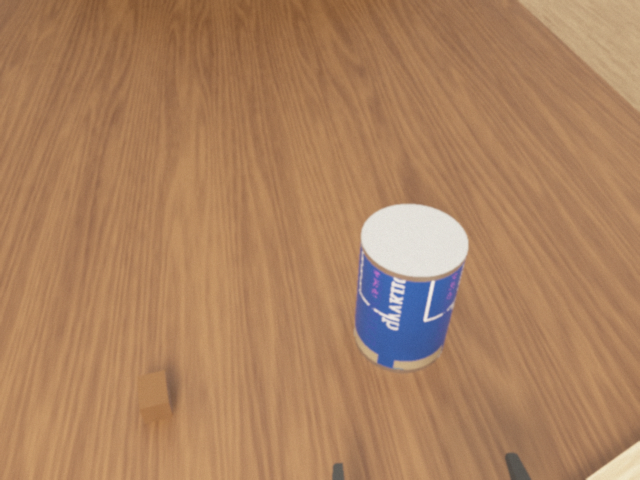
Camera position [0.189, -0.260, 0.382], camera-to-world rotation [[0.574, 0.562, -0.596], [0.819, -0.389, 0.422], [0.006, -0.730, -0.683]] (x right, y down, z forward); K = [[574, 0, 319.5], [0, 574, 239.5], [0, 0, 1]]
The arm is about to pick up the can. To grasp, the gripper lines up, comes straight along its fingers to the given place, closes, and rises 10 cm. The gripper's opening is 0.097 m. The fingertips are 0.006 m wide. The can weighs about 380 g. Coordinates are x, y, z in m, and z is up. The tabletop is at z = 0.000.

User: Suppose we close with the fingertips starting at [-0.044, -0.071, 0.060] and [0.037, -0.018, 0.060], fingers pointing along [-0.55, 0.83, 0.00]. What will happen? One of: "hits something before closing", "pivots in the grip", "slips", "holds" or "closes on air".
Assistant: holds
